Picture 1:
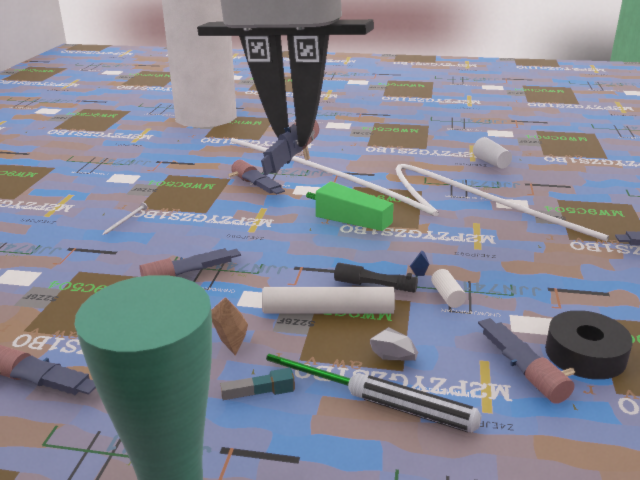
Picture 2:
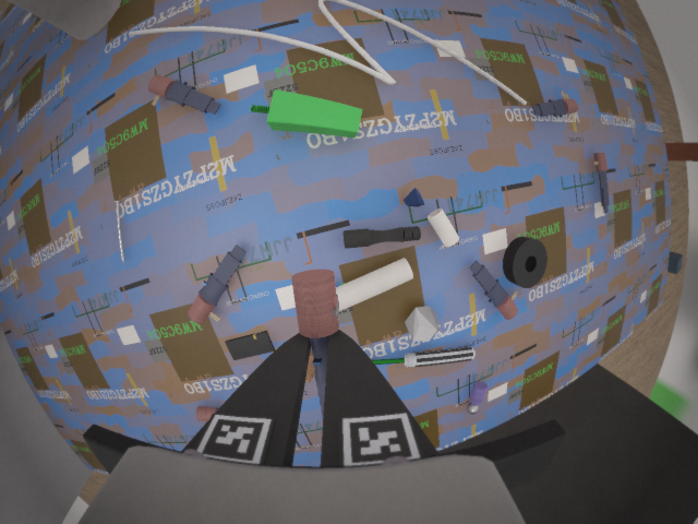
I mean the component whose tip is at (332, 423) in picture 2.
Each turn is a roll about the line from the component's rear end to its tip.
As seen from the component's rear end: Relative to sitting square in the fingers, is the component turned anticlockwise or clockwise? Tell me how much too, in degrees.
8° clockwise

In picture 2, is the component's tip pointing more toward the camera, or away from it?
Away

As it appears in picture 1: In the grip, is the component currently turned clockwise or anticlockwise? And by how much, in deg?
8° anticlockwise

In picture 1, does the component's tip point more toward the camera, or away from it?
Toward
